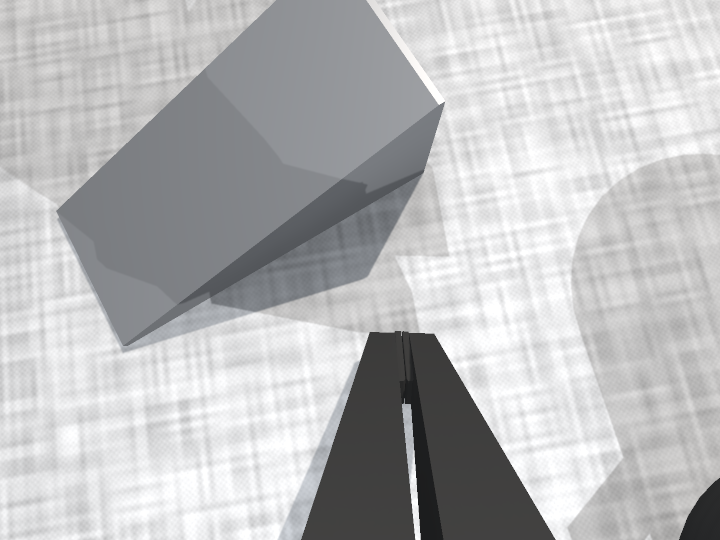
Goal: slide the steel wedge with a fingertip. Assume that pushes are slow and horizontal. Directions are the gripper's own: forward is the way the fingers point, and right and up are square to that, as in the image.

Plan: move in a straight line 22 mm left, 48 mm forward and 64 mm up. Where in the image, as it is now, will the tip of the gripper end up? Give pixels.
[339, 111]

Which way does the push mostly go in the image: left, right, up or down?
up

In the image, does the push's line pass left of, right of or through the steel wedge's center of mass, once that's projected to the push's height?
Right of it

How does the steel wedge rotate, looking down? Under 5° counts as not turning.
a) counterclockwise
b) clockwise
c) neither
a

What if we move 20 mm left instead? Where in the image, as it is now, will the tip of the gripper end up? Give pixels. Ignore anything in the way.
[339, 340]
